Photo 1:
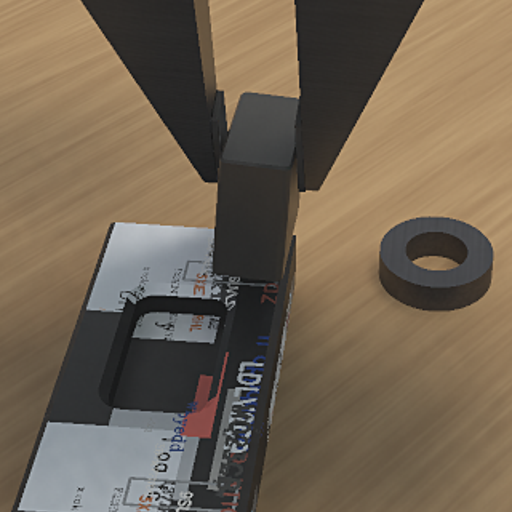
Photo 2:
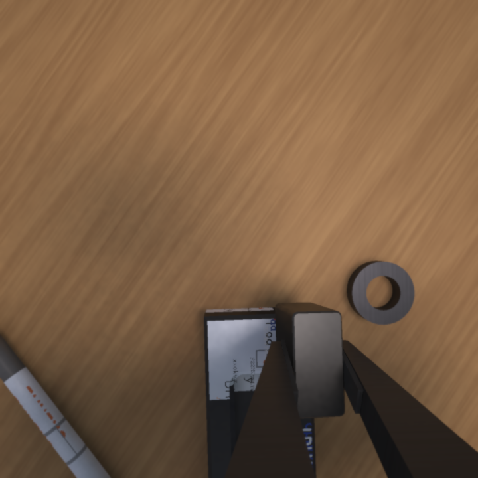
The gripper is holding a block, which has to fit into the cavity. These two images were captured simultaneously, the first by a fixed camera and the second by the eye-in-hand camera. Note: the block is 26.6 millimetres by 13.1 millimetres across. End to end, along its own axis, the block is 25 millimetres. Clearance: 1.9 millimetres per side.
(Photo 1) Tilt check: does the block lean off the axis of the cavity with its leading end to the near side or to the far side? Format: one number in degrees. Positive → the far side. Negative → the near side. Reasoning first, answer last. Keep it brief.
Leading end at [256, 240]
20 mm back along its center line: [263, 149]
If it were straight, that would be at [256, 153]
The difference has a component of 4.0 px to the far side
At about 3.08 px/mm, that's 4.0 / 3.08 = 1.3 mm
Its back end leans asin(1.3 / 20) = 4° that way, so its leading end points to the near side
Answer: -4
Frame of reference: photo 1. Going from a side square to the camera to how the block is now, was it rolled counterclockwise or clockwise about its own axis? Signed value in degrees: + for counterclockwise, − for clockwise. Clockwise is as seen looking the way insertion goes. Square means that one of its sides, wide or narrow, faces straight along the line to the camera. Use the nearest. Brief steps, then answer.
Across its leading end, its midline runs from [224, 236] to [288, 244]
Square to the camera, that would run from [224, 238] to [288, 242]
So it's rolled about 6° clockwise
Answer: -6
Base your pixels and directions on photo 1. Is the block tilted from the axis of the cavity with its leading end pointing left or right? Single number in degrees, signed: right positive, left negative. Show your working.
Leading end at [256, 240]
20 mm back along its center line: [263, 149]
If it were straight, that would be at [256, 153]
The difference has a component of 7.7 px right
At about 5.42 px/mm, that's 7.7 / 5.42 = 1.4 mm
Its back end leans asin(1.4 / 20) = 4° that way, so its leading end points left
Answer: -4
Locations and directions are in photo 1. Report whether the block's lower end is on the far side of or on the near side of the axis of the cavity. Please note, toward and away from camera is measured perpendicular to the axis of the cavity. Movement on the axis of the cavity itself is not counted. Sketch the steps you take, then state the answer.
Photo 1: leading end at [256, 240], cavity at [170, 344]
Photo 2: leading end at [295, 343], cavity at [260, 421]
Let g be the gap along the axis, d the offset away from photo 1's camera, and s the offset to the right in photo 1
s ≈ 16.1 mm
In photo 1 it looks 18.4 mm out along the axis: 0.76 g + 0.65 d - 0.02 s = 18.4
In photo 2 it looks -20.1 mm out along the axis: 0.47 g - 0.88 d - 0.02 s = -20.1
Solving: g = 3.7 mm, d = 24.5 mm
Answer: far side
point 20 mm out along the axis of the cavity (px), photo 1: [167, 254]
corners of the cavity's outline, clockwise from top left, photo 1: [138, 286], [230, 292], [204, 408], [104, 401]
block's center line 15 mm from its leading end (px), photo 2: [308, 354]
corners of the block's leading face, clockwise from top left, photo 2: [276, 304], [312, 303], [315, 383], [277, 384]
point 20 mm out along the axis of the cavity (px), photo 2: [266, 458]
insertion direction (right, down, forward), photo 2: [-0.03, 0.01, 1.00]
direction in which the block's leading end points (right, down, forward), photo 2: [-0.08, 0.09, 0.99]
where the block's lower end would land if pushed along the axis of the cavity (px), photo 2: [293, 340]
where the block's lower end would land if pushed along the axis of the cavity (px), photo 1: [256, 255]
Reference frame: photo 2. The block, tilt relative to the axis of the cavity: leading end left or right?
left
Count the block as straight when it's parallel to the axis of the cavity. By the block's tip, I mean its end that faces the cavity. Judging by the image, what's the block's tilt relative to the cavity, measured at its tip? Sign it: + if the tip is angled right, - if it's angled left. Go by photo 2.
-5°
